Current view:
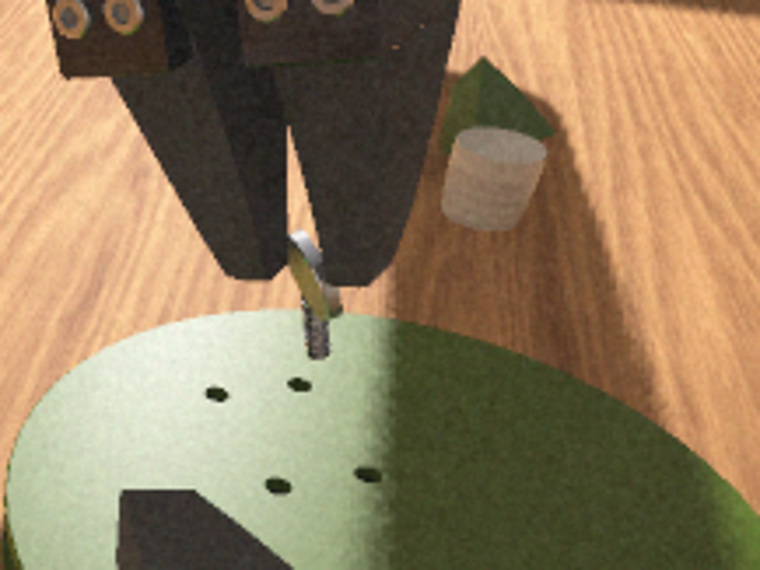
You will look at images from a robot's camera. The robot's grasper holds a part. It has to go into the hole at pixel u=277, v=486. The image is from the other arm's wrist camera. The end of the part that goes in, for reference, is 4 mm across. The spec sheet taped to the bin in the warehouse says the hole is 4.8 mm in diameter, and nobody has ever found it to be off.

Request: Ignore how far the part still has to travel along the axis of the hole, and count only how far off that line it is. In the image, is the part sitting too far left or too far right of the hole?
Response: Right

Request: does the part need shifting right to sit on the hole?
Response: no

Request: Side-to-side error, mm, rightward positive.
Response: 1.2 mm

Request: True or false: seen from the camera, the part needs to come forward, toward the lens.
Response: True

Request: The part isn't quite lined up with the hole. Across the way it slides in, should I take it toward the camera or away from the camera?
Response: toward

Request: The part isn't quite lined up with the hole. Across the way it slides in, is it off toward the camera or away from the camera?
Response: away

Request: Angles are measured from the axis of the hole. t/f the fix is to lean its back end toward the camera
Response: false

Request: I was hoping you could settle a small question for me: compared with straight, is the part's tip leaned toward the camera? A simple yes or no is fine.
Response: No

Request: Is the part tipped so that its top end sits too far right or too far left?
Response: left

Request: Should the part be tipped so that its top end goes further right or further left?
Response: right
